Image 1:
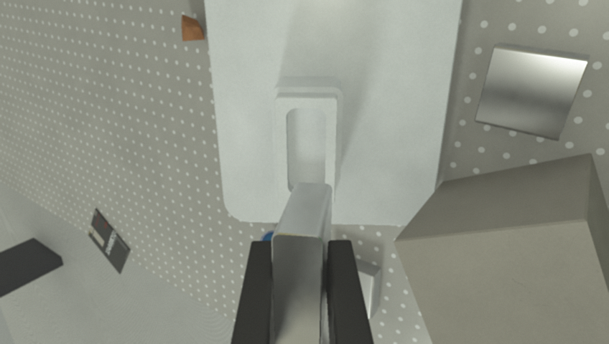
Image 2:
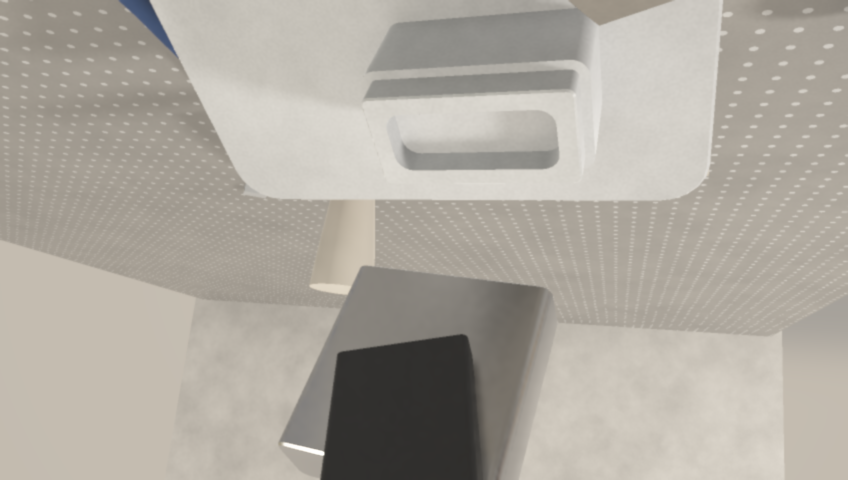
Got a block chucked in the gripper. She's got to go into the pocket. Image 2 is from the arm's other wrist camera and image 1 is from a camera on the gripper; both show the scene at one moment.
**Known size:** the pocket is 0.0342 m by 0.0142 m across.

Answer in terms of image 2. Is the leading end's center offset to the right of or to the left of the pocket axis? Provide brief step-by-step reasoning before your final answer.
Leading end at (456, 295), pocket at (471, 142)
Gap along the axis ≈ 42.6 mm
Pushed straight in, it lands at (502, 126)
Its miss has a component of 25.9 px right
Scale that way ≈ 5.13 px/mm
Offset = 25.9 / 5.13 = 5.0 mm
Final answer: right
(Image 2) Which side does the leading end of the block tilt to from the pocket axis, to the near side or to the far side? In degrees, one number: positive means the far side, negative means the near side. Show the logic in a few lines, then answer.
If it were straight, the block would be seen about 52° from end-on
It's seen about 58° from end-on
Its back end leans 58 - 52 = 6° to the far side, so its leading end points to the near side
Final answer: -6
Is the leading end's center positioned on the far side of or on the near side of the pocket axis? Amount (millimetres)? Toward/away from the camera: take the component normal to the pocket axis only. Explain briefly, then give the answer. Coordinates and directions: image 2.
Image 2: leading end at (456, 295), pocket at (471, 142)
Image 1: leading end at (312, 233), pocket at (306, 153)
Let g be the gap along the axis, d the offset away from image 2's camera, and s the offset to the right in image 2
s ≈ 5.0 mm
In image 2 it looks 22.5 mm out along the axis: 0.64 g + 0.77 d - 0.02 s = 22.5
In image 1 it looks 4.5 mm across the axis (right is positive): -0.96 d - 0.27 s = 4.5
Solving: g = 42.6 mm, d = -6.1 mm
Final answer: near side, 6.1 mm
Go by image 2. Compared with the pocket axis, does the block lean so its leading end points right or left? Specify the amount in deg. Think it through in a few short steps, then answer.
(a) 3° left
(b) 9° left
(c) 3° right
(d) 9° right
Leading end at (456, 295)
10 mm back along its center line: (436, 350)
If it were straight, that would be at (441, 348)
The difference has a component of 4.3 px left
At about 7.02 px/mm, that's 4.3 / 7.02 = 0.6 mm
Its back end leans asin(0.6 / 10) = 3° that way, so its leading end points right
Final answer: c
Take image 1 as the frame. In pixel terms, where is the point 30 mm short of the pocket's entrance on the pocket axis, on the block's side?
(301, 190)
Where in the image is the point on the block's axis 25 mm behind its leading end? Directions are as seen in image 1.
(300, 285)
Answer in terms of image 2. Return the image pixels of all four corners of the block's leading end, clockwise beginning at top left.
(357, 263), (551, 286), (559, 328), (376, 302)
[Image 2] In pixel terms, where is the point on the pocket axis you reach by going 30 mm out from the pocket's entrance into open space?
(436, 250)
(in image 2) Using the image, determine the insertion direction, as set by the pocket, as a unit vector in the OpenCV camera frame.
[0.24, -0.71, 0.67]
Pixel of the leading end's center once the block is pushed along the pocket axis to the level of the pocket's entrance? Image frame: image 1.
(316, 171)
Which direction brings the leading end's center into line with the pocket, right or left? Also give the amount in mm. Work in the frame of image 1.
left, 4.2 mm
